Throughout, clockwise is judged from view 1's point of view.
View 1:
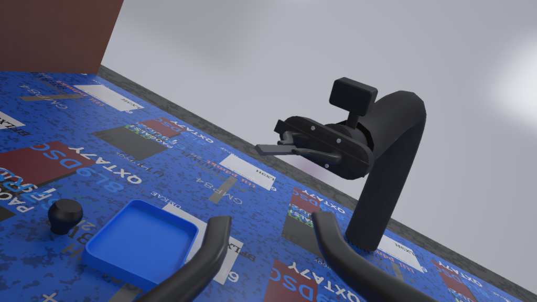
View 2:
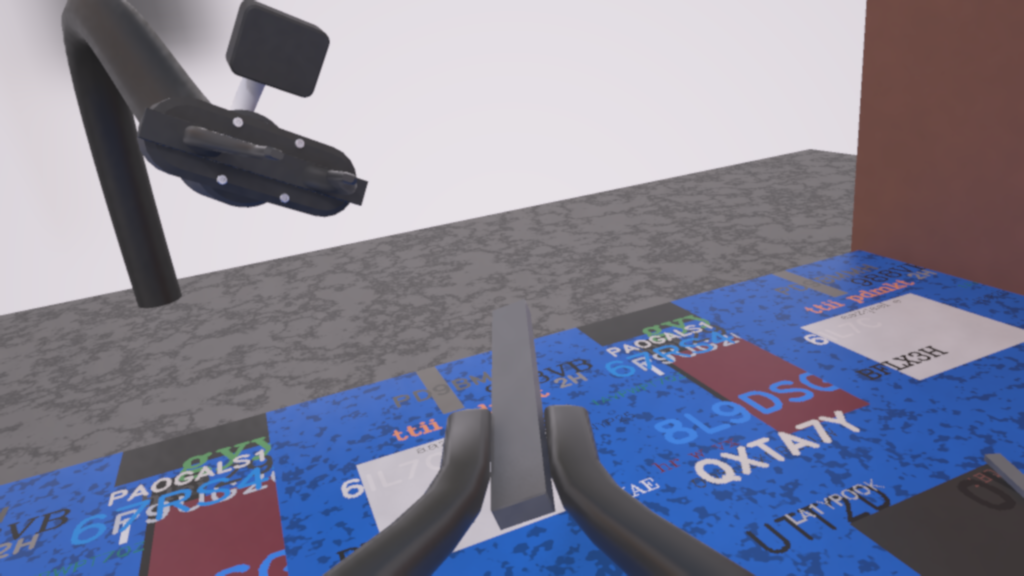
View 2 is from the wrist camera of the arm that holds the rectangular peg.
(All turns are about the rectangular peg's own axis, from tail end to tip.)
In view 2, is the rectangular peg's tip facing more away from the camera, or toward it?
Away
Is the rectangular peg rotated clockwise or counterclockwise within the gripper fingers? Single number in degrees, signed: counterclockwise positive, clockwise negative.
-19.5
